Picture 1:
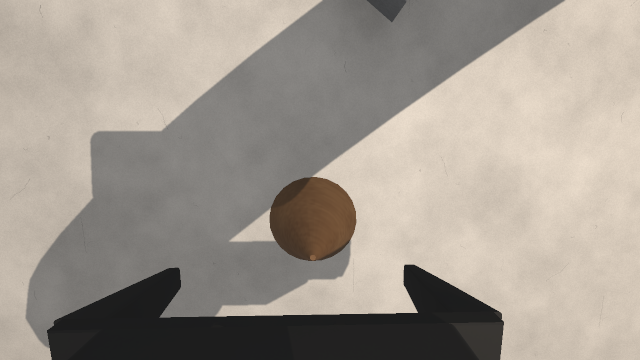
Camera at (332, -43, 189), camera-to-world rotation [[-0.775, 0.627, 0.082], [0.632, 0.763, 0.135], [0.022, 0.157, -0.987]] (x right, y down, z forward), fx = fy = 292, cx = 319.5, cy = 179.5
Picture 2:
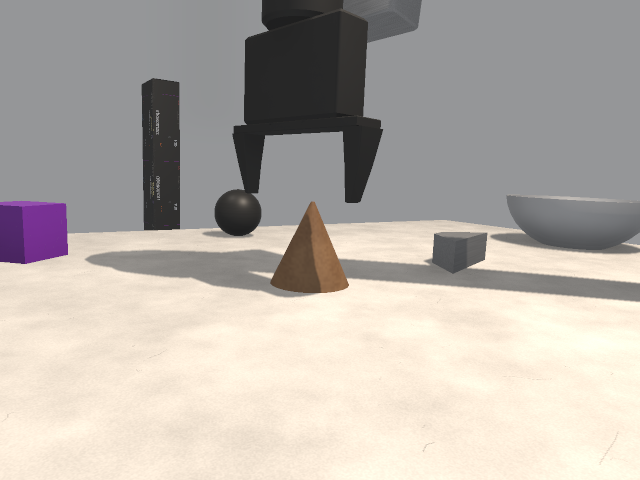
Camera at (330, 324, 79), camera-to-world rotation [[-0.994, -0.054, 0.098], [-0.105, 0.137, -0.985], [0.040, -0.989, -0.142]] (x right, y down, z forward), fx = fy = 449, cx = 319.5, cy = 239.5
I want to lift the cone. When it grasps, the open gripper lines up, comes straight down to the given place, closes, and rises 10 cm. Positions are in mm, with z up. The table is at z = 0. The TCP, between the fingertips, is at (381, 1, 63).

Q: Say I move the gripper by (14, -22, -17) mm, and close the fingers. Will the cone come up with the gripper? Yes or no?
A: Yes

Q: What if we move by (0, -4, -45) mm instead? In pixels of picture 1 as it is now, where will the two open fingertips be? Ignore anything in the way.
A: (208, 235) and (376, 233)

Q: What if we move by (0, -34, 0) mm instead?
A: (127, 222) and (358, 220)

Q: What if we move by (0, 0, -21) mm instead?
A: (198, 258) and (391, 255)

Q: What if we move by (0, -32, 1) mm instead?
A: (128, 226) and (362, 224)
